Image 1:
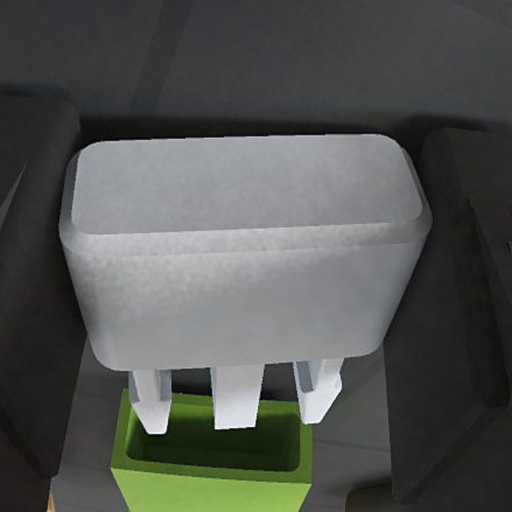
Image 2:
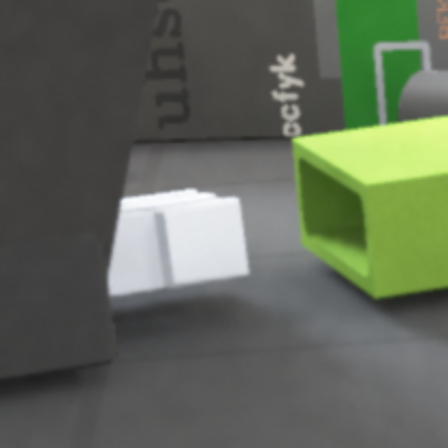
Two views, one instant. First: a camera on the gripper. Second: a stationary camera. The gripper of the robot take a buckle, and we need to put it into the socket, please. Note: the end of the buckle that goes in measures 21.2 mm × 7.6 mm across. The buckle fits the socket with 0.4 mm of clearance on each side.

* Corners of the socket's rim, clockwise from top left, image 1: (132, 399), (300, 412), (300, 472), (123, 458)
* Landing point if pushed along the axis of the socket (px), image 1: (229, 434)
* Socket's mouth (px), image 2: (332, 215)
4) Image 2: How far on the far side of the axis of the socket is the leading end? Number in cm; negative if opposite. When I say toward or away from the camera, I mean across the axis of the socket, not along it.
0.20
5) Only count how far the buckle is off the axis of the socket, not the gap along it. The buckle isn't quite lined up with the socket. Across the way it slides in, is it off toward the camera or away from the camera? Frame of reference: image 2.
away
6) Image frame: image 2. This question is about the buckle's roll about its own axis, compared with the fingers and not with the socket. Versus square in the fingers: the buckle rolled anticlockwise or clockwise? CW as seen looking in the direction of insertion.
Anticlockwise
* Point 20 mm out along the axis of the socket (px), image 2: (141, 244)
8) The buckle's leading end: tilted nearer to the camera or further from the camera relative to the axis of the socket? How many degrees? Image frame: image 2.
0.0 degrees
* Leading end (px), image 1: (231, 398)
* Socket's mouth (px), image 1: (213, 436)
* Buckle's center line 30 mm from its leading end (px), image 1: (244, 223)
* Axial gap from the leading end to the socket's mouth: 1.14 cm
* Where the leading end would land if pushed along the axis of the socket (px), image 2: (327, 215)
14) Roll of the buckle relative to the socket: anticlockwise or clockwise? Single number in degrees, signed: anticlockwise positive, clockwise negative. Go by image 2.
8.7
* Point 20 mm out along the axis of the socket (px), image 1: (214, 364)
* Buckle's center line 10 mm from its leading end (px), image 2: (123, 246)
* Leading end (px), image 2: (219, 231)
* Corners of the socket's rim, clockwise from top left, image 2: (297, 155), (362, 196), (369, 280), (304, 234)
